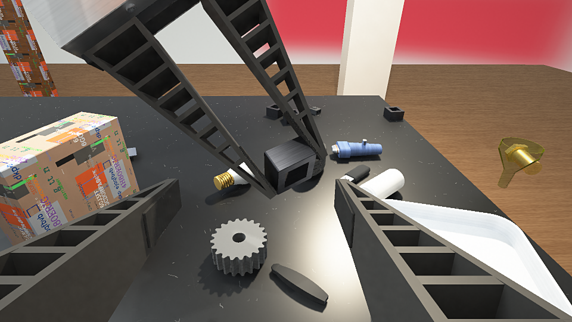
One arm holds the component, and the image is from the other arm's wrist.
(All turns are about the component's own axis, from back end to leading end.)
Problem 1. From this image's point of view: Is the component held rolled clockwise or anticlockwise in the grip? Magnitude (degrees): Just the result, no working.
clockwise, 21 degrees

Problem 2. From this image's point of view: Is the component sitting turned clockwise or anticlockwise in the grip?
clockwise
